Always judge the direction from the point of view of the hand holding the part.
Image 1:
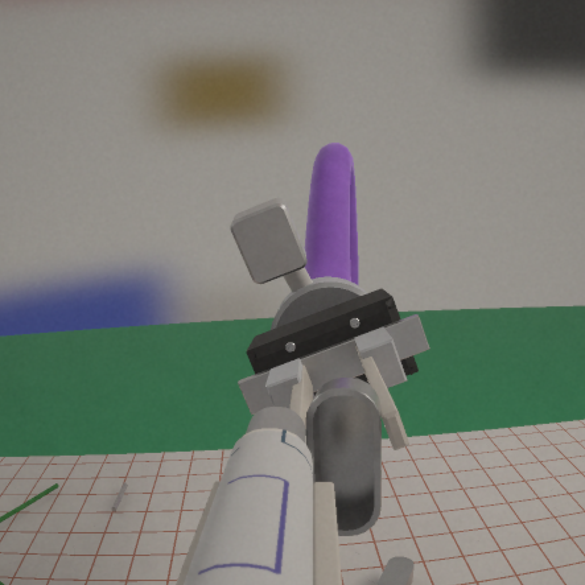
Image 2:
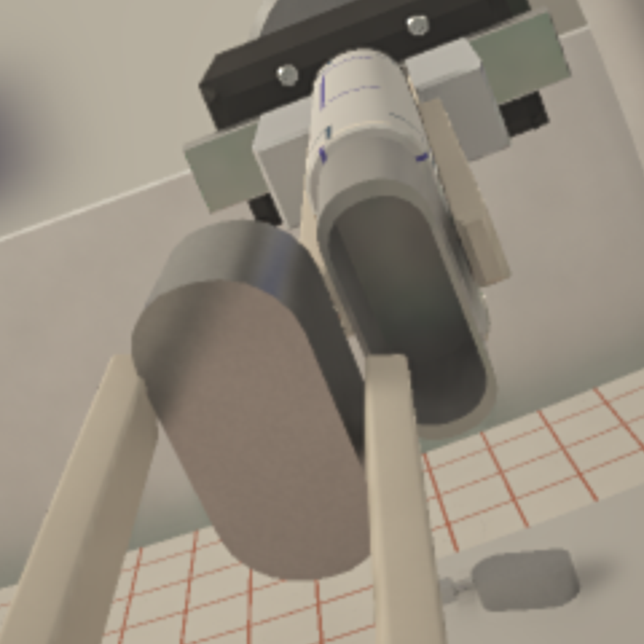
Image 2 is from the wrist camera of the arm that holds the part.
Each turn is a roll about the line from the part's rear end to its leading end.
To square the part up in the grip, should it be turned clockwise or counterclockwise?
Clockwise
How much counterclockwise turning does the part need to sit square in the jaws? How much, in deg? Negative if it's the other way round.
-19
